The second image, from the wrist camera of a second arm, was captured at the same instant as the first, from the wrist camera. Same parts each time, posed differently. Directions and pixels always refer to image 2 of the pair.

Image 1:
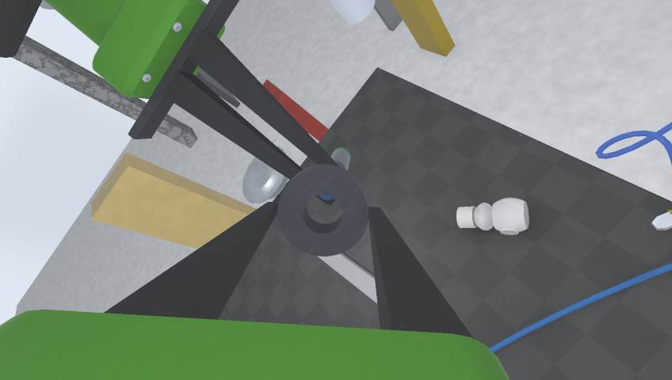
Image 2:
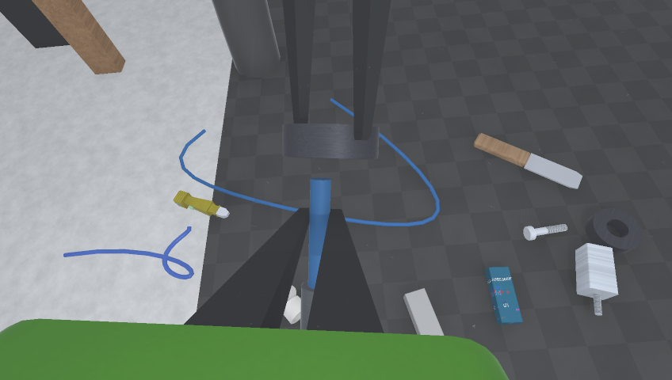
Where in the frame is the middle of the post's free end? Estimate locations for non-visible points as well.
[320, 178]
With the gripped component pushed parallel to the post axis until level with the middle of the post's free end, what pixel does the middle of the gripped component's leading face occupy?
[329, 178]
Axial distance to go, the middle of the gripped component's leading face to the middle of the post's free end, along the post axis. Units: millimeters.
10.6 mm

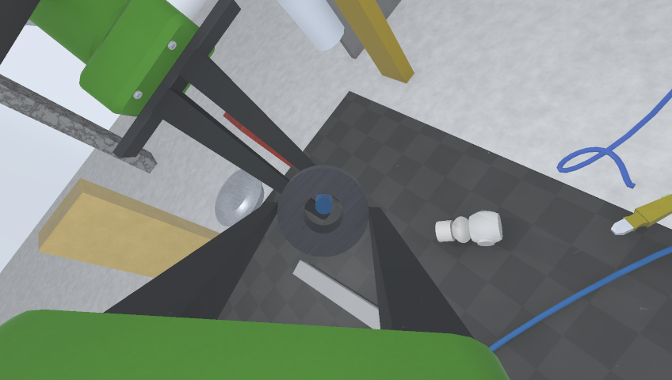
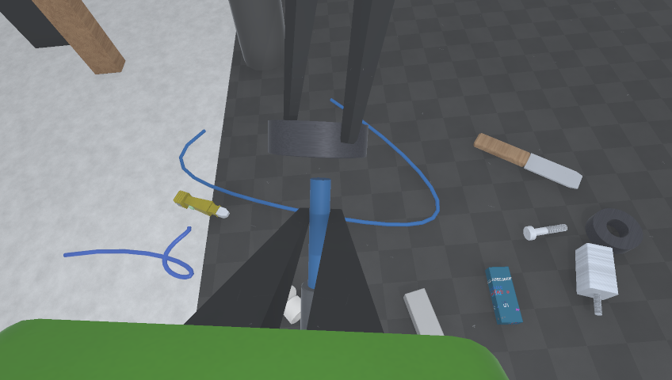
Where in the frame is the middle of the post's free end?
[320, 178]
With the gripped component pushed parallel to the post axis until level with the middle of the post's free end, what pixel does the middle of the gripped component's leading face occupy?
[317, 179]
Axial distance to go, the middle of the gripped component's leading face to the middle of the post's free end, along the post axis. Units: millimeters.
11.9 mm

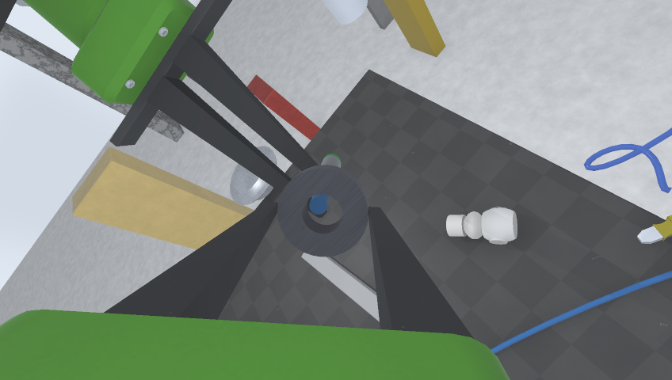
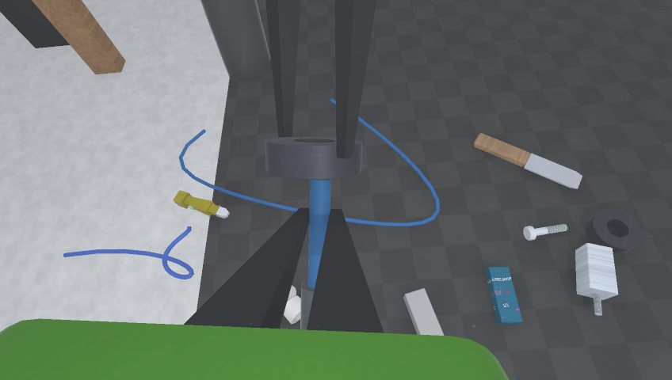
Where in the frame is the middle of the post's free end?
[320, 178]
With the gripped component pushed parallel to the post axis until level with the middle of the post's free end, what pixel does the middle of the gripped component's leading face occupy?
[313, 177]
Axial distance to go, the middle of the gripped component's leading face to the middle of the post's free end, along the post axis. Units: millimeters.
3.7 mm
